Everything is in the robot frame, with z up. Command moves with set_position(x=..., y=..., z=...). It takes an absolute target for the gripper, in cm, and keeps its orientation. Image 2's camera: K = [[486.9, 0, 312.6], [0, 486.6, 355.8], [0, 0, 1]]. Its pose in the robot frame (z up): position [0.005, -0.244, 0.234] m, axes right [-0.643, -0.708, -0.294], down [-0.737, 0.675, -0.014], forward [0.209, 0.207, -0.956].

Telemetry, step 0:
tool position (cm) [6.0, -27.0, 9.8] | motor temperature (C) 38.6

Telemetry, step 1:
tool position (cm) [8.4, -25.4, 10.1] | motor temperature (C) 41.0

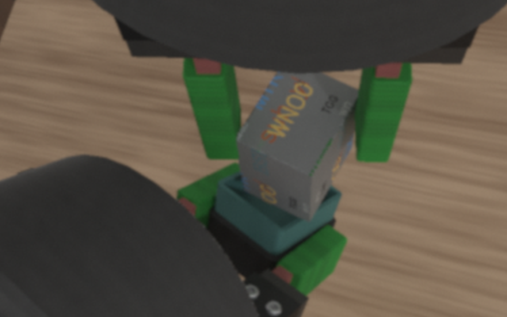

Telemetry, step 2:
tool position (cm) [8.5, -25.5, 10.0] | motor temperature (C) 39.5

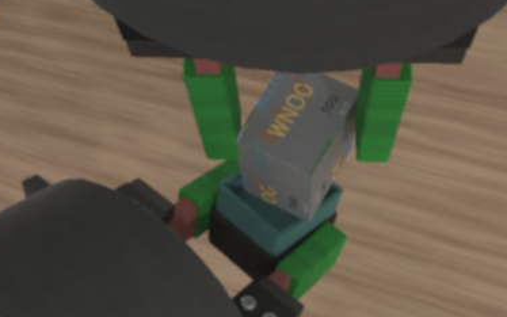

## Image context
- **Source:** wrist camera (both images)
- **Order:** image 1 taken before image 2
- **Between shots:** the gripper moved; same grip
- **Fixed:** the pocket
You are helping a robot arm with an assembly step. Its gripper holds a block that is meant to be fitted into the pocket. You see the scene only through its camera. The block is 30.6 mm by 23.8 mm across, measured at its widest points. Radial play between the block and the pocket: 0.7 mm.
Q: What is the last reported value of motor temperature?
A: 39.5 C
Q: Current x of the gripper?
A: 8.5 cm
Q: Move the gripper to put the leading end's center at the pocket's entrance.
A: set_position(x=8.7, y=-24.7, z=9.6)
